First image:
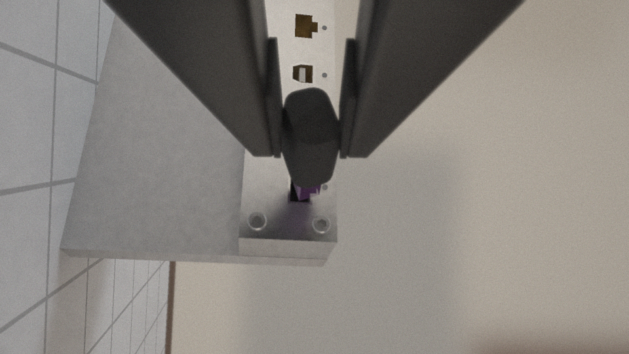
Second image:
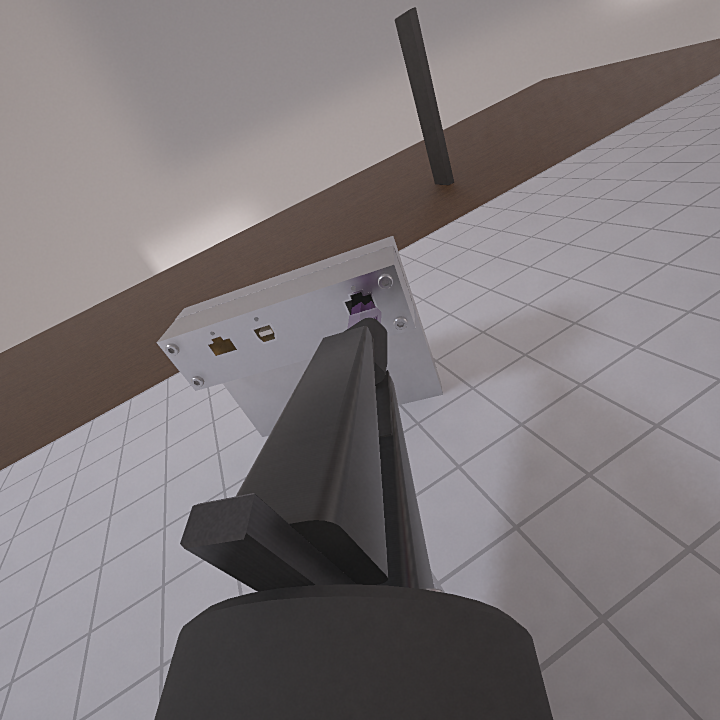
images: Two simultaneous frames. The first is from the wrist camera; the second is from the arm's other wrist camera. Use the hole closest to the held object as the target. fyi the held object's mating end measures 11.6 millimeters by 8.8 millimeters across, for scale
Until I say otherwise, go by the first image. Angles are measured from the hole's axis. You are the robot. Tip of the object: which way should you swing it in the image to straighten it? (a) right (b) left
b
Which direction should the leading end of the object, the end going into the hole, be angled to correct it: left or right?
left
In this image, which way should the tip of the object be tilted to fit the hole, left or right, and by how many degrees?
Left, 4 degrees
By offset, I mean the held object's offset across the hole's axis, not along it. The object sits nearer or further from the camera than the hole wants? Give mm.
Nearer, 3 mm.
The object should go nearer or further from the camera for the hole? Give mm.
Further, 3 mm.
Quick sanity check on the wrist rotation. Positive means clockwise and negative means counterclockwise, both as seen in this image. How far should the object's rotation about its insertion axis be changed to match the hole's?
19°
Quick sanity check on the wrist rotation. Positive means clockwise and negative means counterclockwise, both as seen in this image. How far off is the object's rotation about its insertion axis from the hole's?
-19°
